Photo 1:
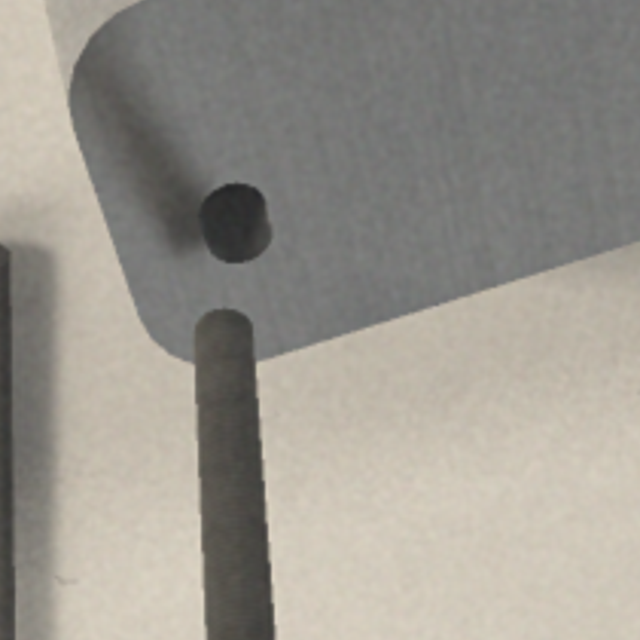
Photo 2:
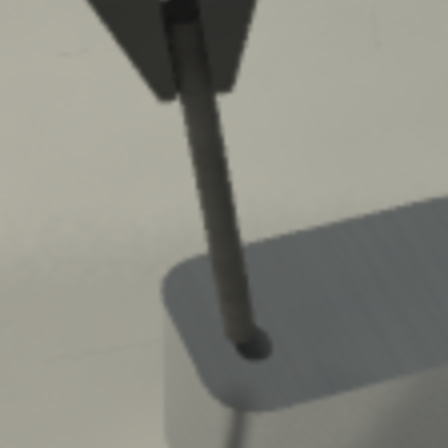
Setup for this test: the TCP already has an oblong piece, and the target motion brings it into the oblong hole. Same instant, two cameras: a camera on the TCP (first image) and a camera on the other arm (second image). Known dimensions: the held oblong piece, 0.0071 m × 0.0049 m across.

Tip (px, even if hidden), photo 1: (223, 337)
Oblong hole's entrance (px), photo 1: (236, 223)
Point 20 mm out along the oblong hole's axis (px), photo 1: (282, 363)
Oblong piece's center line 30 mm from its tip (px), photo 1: (238, 608)
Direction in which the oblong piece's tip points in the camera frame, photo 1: [0.00, -0.73, 0.68]
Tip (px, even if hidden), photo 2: (239, 327)
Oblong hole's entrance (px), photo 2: (252, 343)
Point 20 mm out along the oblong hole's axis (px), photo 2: (254, 249)
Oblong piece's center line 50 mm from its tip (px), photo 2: (197, 92)
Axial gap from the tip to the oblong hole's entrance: 9 mm
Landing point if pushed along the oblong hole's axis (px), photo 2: (239, 367)
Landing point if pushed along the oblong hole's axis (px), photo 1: (205, 278)
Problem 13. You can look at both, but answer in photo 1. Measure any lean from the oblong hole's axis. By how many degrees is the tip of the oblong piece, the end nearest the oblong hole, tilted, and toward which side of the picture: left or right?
9° to the right
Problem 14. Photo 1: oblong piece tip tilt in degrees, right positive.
9
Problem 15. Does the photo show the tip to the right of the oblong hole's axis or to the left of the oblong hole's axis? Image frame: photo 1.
Left
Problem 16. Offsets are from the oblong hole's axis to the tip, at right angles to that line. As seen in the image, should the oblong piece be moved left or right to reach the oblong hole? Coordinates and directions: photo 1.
Right
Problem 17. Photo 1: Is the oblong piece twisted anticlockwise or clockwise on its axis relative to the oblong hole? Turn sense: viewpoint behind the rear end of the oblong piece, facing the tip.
Clockwise
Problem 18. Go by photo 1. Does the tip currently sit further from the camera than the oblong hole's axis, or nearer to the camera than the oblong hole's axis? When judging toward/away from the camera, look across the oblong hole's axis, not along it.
Further
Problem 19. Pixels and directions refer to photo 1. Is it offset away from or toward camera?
Away
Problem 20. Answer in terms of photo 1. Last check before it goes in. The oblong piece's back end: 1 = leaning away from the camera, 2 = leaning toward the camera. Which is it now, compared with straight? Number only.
1
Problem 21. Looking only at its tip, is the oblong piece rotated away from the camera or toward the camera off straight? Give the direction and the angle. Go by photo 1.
Toward the camera, 3°
